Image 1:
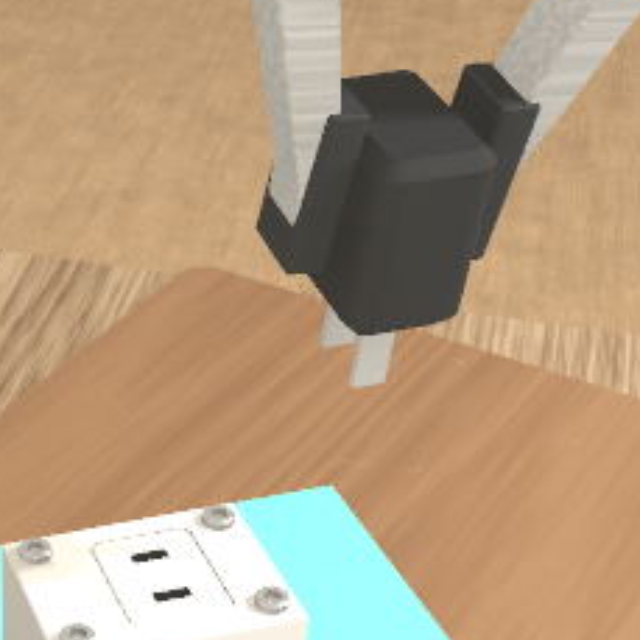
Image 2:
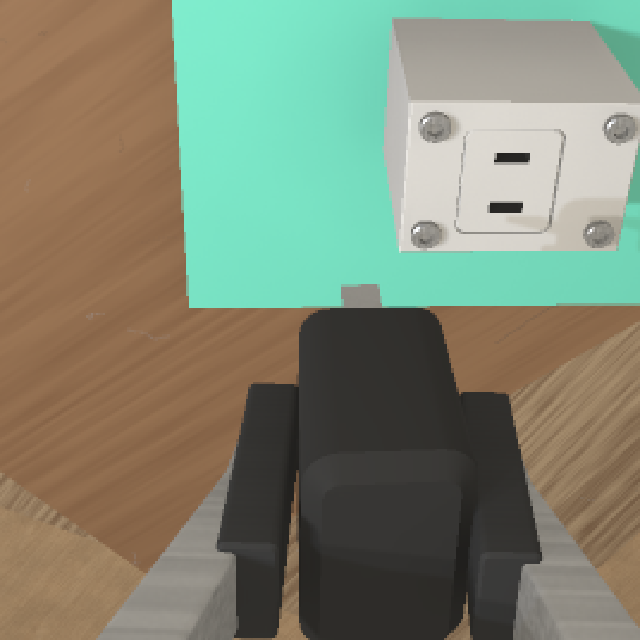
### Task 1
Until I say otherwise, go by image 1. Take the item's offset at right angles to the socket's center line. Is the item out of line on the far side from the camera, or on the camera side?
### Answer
On the far side from the camera, 16 mm.
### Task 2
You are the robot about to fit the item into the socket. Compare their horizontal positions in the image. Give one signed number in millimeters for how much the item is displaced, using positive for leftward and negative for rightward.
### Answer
-31 mm
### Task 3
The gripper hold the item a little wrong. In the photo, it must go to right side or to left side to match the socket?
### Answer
Left side
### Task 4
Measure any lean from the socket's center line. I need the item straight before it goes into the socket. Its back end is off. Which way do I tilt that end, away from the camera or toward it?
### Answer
Away from the camera.
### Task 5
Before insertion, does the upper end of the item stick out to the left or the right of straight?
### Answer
right
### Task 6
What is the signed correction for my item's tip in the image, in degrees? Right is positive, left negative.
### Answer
2°
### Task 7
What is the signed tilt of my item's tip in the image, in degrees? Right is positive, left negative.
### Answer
-2°
